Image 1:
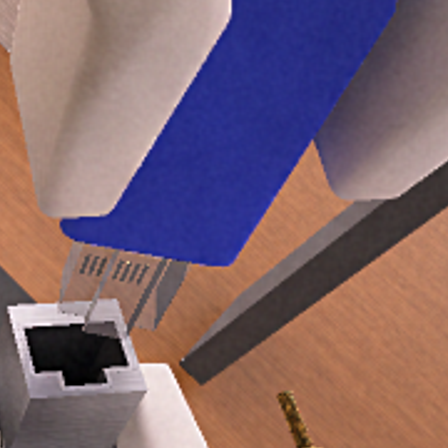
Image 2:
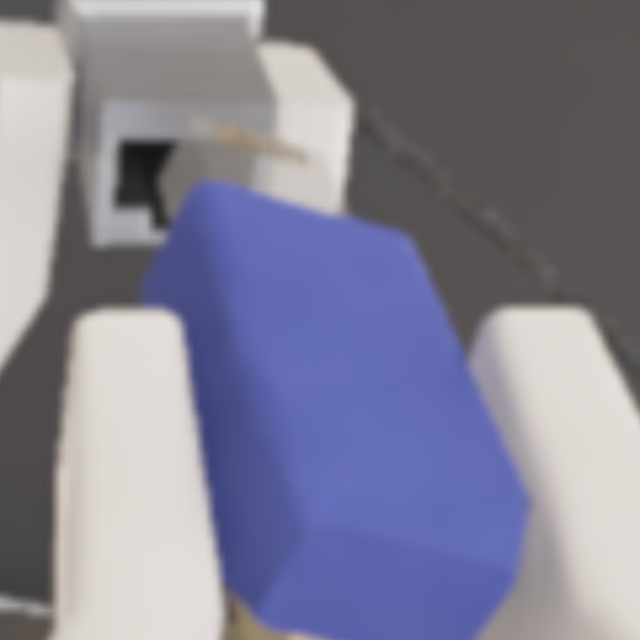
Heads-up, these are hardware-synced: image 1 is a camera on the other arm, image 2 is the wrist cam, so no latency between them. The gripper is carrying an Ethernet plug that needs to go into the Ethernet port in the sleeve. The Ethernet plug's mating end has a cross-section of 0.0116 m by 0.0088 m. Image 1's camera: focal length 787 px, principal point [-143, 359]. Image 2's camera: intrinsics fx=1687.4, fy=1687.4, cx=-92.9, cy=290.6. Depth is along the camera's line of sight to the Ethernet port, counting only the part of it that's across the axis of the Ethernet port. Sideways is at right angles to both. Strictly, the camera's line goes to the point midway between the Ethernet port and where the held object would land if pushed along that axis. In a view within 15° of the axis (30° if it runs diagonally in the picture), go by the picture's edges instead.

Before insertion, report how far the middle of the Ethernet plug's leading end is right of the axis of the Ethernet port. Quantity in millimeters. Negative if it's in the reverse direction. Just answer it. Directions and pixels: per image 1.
1.2
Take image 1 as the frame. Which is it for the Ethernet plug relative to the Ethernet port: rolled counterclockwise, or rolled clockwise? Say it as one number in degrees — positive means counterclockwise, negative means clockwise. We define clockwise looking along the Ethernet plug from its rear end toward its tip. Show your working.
Across its tip, its midline runs from [59, 292] to [154, 310]
Matched to the Ethernet port, that would run from [60, 304] to [152, 298]
So it's rolled about 19° clockwise
Answer: -19
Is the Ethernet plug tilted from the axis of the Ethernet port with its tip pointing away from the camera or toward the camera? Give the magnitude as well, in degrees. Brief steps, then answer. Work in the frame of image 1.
If it were straight, the Ethernet plug would be seen about 41° from end-on
It's seen about 41° from end-on
Its rear end leans 41 - 41 = 0°
Answer: 0°
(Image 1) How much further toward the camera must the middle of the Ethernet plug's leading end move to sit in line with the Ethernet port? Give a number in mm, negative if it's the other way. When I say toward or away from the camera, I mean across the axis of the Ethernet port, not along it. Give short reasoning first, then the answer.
Image 1: tip at [106, 301], Ethernet port at [75, 346]
Image 2: tip at [240, 165], Ethernet port at [184, 174]
Let g be the gap along the axis, d the offset away from image 1's camera, and s the offset to the right in image 1
s ≈ 1.2 mm
In image 1 it looks 6.6 mm out along the axis: 0.61 g + 0.79 d - 0.01 s = 6.6
In image 2 it looks 0.6 mm out along the axis: 0.53 g - 0.53 d + 0.66 s = 0.6
Solving: g = 4.5 mm, d = 4.9 mm
Answer: 4.9
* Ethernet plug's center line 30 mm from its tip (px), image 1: [199, 101]
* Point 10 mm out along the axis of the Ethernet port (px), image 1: [97, 297]
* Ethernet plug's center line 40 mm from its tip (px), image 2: [349, 491]
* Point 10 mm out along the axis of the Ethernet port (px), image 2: [201, 237]
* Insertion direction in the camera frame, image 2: [-0.01, -0.56, 0.83]
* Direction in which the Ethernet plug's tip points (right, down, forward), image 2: [-0.01, -0.57, 0.82]
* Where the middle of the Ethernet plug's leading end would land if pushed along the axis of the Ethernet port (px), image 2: [231, 138]
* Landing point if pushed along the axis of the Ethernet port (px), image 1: [96, 322]
